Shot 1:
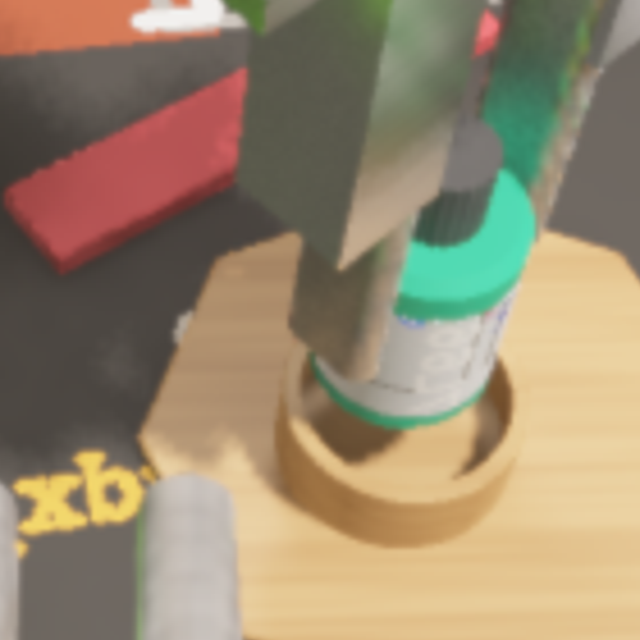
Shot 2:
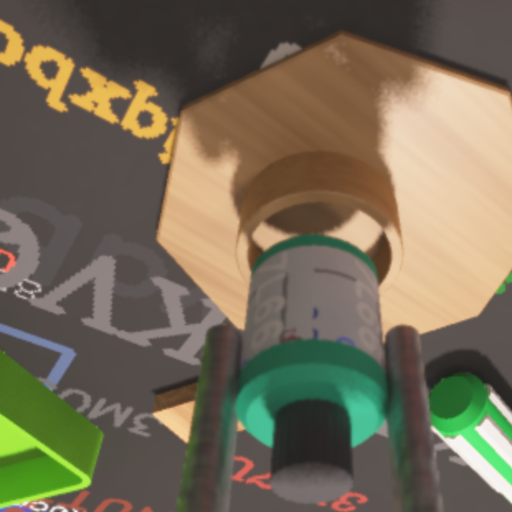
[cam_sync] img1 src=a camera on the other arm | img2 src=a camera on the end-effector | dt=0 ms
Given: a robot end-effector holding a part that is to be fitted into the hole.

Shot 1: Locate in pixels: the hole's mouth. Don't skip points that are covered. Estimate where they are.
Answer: (406, 391)
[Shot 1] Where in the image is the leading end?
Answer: (397, 357)
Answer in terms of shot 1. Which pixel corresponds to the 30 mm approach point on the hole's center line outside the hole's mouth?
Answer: (437, 277)
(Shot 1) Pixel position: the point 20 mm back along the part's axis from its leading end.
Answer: (417, 279)
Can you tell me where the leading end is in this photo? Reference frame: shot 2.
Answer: (314, 276)
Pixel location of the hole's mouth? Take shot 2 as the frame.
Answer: (320, 259)
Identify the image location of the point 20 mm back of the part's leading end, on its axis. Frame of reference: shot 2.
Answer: (313, 348)
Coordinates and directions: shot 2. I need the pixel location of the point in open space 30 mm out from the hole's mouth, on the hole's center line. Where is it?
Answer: (319, 364)
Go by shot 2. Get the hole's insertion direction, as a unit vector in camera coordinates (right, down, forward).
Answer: [-0.03, -0.71, 0.71]
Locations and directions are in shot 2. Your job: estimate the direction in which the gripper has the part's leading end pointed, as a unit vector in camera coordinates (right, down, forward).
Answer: [-0.03, -0.71, 0.71]
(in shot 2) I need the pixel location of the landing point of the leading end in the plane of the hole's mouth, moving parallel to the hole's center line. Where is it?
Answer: (314, 251)
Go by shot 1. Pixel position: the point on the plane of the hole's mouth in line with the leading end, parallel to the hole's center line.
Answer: (390, 386)
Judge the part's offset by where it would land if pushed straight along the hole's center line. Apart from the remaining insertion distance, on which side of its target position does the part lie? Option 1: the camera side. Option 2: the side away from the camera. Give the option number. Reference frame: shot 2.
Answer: 1
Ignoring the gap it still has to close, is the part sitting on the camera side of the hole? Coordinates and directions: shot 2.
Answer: Yes
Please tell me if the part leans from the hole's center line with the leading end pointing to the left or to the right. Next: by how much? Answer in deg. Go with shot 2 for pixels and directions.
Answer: 0 deg
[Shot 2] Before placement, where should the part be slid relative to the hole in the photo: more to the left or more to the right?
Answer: It should be slid more to the right.
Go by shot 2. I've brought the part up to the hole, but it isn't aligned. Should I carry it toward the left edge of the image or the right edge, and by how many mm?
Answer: The right edge, 1.2 mm
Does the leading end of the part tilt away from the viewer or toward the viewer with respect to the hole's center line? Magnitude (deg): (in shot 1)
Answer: 0 deg
